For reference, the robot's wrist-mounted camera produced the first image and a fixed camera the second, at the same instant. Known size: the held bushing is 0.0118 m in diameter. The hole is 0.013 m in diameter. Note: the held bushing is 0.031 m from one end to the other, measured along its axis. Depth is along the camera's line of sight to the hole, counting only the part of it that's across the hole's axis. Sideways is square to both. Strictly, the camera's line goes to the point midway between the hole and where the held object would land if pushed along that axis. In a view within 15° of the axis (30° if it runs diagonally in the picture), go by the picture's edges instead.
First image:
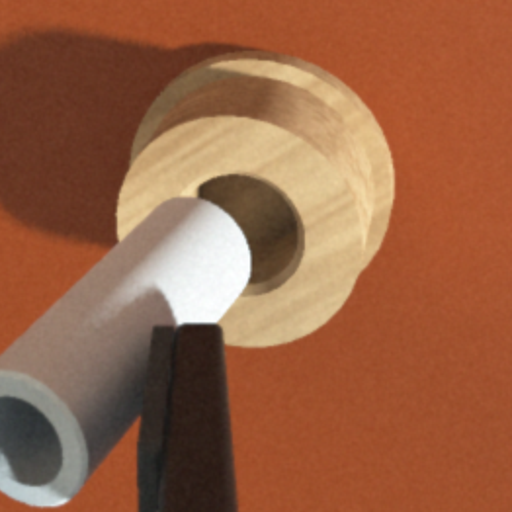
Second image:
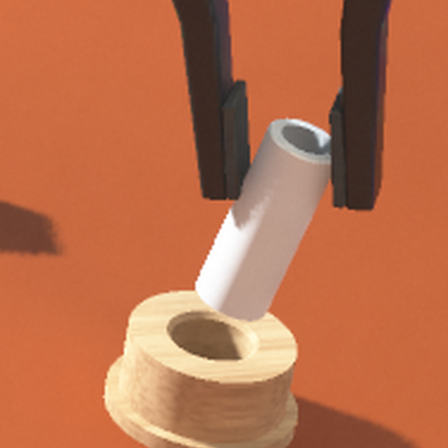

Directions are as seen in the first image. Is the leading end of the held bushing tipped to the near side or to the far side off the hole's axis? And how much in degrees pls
5.4° to the near side
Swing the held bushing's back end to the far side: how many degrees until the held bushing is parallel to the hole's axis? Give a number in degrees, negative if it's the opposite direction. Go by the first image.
-5.4
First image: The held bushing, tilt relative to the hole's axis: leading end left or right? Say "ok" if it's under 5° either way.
Right
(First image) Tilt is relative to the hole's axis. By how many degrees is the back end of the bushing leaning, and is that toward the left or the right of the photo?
10.9°, toward the left.
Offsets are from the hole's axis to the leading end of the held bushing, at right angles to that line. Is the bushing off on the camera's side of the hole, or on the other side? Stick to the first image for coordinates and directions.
the camera's side
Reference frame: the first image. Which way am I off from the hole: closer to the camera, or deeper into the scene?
Closer to the camera.
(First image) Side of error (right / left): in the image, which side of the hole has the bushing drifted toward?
Left
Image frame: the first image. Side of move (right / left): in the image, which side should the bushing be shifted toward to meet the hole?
Right
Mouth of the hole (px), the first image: (237, 233)
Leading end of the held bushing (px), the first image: (196, 251)
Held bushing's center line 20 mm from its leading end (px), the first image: (94, 361)
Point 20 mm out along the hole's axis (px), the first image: (191, 338)
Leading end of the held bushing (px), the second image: (231, 297)
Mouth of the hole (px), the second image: (212, 335)
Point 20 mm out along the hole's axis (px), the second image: (232, 229)
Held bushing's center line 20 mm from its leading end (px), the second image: (278, 197)
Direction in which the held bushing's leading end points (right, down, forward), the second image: [-0.26, 0.84, 0.47]
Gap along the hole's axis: 10 mm
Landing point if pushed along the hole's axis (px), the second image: (221, 348)
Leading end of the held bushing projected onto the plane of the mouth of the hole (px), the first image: (217, 206)
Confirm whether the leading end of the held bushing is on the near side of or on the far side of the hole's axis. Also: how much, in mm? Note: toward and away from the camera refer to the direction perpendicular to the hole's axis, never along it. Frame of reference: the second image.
3 mm to the near side
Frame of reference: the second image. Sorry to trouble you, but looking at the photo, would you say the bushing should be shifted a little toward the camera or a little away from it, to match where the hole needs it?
away
